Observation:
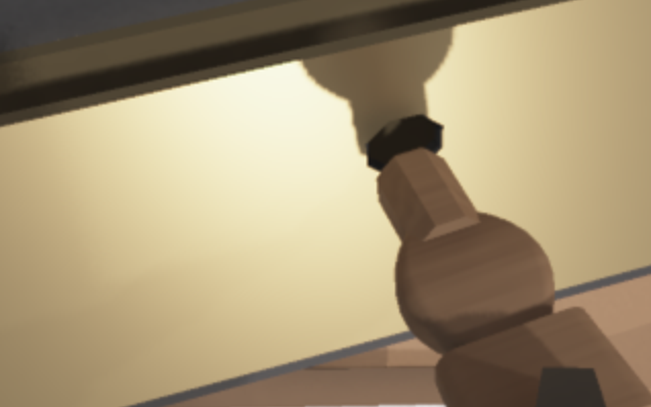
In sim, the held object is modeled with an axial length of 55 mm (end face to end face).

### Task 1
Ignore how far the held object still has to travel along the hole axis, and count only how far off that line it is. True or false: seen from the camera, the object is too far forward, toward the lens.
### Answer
False
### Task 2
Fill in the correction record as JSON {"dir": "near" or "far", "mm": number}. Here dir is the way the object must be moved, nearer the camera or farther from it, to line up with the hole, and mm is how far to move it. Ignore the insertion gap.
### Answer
{"dir": "near", "mm": 1.0}
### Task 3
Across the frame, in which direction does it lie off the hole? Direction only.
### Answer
left
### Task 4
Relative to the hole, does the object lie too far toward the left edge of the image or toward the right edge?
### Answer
It lies too far toward the left edge.
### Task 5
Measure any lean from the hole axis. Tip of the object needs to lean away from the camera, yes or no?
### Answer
No
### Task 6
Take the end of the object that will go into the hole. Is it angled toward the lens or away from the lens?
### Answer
Away from the lens
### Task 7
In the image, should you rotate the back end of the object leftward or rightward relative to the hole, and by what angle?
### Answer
Leftward, 5°
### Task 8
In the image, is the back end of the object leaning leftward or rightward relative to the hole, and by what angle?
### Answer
Rightward, 5°
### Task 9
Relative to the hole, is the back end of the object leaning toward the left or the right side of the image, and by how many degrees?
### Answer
Toward the right side, 5 degrees
